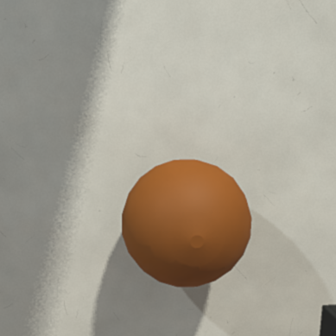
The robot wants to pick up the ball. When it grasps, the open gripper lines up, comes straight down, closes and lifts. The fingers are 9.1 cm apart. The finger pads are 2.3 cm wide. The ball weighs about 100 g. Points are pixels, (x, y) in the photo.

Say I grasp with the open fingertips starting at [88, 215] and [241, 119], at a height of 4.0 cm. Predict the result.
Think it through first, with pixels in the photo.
Way in: clear.
The fingers overlap it by 2.0 cm from their tips.
They meet a corner or a slope.
That's too steep for friction to hold.
Answer: It slips out as the fingers close.
